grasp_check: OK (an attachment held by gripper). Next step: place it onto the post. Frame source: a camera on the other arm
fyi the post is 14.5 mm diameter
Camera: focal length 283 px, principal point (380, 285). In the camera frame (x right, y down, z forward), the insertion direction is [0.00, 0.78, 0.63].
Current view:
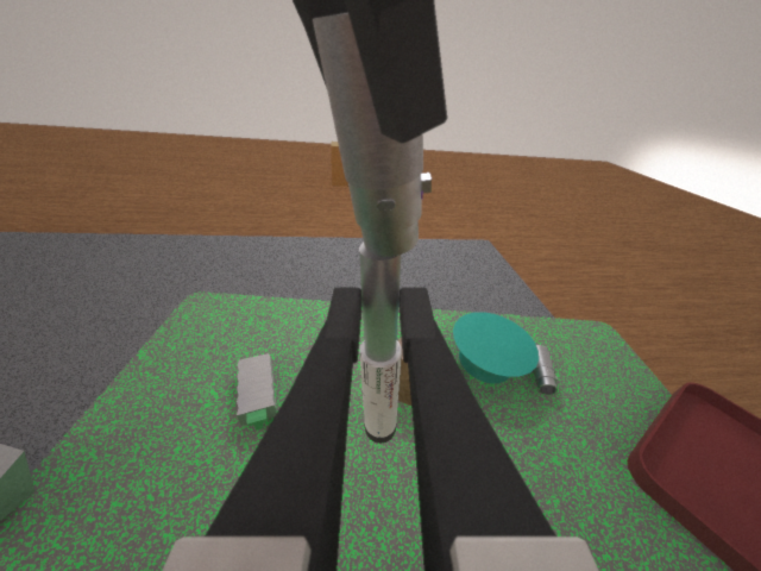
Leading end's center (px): (391, 239)
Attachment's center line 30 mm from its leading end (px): (381, 147)
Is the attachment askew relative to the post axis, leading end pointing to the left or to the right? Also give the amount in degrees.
Right, 6.3 deg
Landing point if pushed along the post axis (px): (390, 245)
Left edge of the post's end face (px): (359, 248)
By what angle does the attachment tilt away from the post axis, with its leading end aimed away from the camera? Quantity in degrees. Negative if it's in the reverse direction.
6.4
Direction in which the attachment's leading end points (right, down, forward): [0.11, 0.70, 0.70]
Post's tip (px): (380, 248)
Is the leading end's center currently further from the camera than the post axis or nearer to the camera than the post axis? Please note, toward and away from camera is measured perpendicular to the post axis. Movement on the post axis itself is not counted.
Further
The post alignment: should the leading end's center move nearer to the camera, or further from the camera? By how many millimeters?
Nearer, 2 mm
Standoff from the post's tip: 2 mm
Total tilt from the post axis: 9.0 deg
